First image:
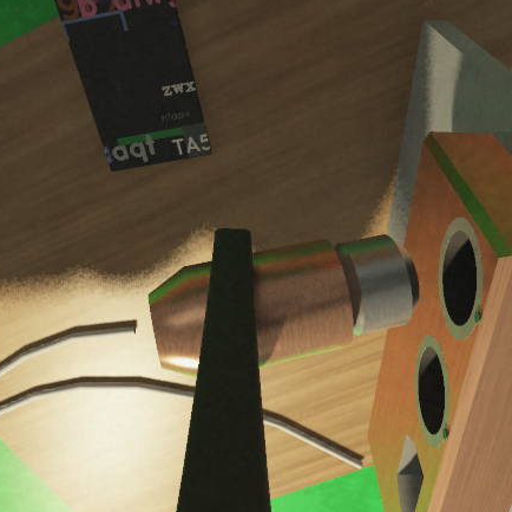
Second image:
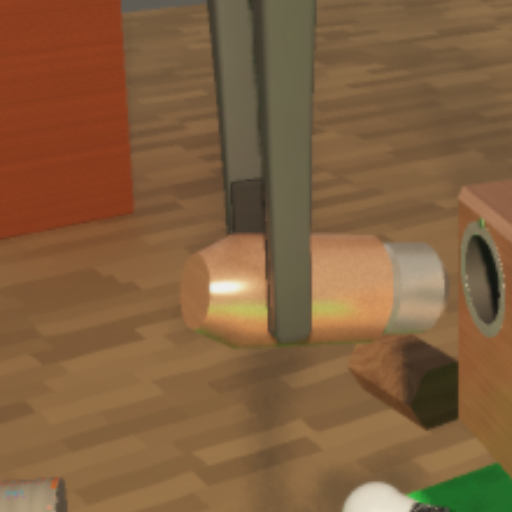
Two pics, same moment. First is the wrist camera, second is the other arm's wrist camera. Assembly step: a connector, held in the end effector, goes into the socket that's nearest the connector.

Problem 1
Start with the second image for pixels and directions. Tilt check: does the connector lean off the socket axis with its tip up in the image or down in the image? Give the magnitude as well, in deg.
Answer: Down, 8 deg
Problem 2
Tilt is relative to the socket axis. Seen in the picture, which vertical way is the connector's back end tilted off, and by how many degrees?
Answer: Up, 8°
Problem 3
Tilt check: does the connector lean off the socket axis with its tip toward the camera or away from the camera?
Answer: Away
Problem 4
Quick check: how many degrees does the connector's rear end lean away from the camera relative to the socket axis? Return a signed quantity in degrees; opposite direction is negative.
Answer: -12
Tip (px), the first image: (405, 276)
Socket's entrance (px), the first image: (458, 277)
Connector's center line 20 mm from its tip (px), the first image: (302, 298)
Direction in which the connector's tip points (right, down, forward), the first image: [0.97, -0.19, 0.16]
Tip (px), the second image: (432, 287)
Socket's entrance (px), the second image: (482, 279)
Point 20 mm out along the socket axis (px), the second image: (383, 296)
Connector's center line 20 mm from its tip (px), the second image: (337, 289)
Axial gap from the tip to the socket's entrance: 10.2 mm
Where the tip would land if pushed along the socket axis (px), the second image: (482, 279)
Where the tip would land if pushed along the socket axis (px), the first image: (458, 278)
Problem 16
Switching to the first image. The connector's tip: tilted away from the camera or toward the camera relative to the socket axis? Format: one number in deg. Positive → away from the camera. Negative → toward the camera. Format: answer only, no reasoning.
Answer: 5
